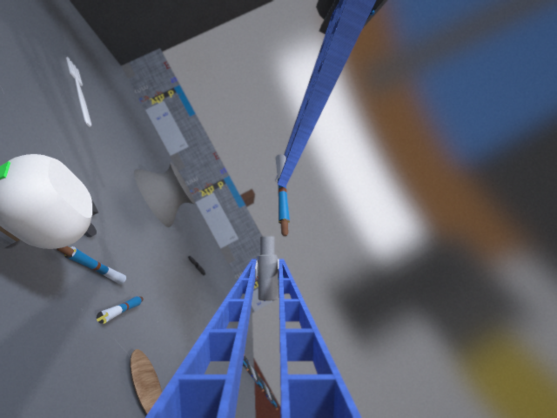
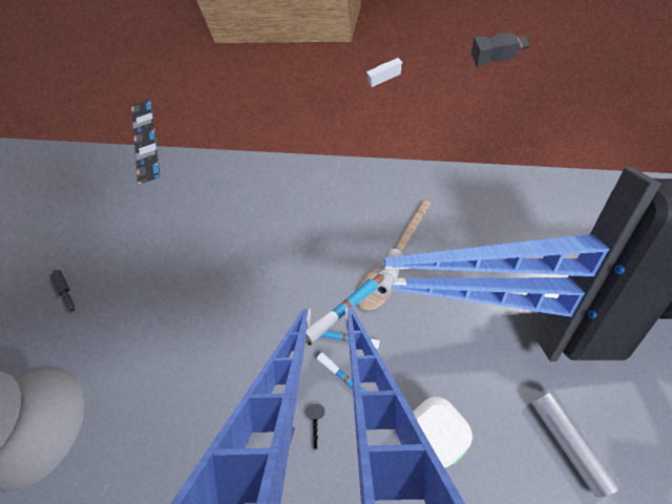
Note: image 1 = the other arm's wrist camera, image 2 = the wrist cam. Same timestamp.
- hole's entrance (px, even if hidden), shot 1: [267, 236]
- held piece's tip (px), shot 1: [284, 235]
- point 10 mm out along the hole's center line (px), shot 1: [267, 219]
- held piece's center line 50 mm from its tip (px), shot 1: [281, 167]
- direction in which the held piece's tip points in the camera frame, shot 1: [0.04, 0.86, -0.51]
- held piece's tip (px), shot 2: [382, 276]
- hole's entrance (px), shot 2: [382, 290]
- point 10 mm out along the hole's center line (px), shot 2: [377, 301]
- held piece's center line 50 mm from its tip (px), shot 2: [319, 328]
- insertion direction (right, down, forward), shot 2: [0.32, -0.54, 0.78]
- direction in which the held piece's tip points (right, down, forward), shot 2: [0.65, -0.43, 0.63]
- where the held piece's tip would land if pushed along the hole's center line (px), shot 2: [382, 275]
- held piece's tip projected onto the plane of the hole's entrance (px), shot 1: [284, 236]
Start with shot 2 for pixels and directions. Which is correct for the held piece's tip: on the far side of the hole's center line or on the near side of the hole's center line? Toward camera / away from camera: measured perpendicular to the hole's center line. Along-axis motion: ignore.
near side
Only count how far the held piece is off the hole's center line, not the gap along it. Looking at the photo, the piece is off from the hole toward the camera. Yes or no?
Yes
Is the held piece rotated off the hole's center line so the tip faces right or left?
right
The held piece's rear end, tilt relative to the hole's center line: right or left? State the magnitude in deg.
left, 21°
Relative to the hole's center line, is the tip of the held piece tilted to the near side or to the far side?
near side
